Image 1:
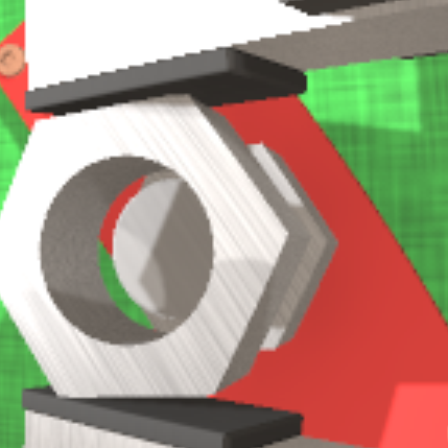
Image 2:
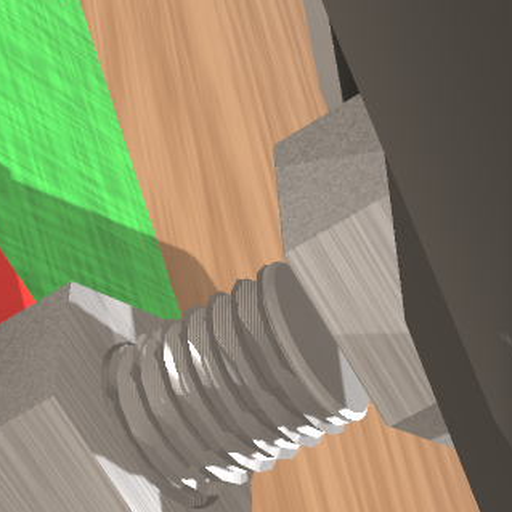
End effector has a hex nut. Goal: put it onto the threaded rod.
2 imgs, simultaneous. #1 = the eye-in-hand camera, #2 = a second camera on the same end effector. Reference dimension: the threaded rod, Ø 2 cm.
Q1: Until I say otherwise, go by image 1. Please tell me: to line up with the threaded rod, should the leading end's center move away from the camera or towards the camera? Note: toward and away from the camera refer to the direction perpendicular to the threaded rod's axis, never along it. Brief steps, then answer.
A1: Image 1: leading end at (171, 251), threaded rod at (175, 248)
Image 2: leading end at (365, 304), threaded rod at (323, 338)
Let g be the gap along the axis, d the offset away from image 1's camera, and s the offset downward in image 1
s ≈ 0.4 mm
In image 1 it looks 0.5 mm out along the axis: 0.31 g + 0.95 d - 0.01 s = 0.5
In image 2 it looks 5.5 mm out along the axis: 0.95 g + 0.27 d + 0.15 s = 5.5
Solving: g = 6.1 mm, d = -1.5 mm
So: Away

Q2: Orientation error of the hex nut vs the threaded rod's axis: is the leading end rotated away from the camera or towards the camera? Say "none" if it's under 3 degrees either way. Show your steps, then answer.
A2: Leading end at (171, 251)
10 mm back along its center line: (144, 250)
If it were straight, that would be at (144, 250)
The difference has a component of 0.0 px away from the camera
At about 7.91 px/mm, that's 0.0 / 7.91 = 0.0 mm
Its tail end leans asin(0.0 / 10) = 0° that way
So: none

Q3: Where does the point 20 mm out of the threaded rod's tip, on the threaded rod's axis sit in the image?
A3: (121, 247)

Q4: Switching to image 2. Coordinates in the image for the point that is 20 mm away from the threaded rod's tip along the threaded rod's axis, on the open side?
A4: (485, 249)

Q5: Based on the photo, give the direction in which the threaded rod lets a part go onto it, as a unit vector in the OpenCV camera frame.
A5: [-0.87, 0.44, 0.23]

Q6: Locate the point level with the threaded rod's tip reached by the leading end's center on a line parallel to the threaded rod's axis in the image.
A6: (316, 331)

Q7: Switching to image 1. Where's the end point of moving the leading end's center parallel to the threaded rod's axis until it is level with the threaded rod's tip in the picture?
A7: (185, 251)

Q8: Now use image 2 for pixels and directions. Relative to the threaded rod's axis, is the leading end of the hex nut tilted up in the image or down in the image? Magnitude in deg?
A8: 0 degrees
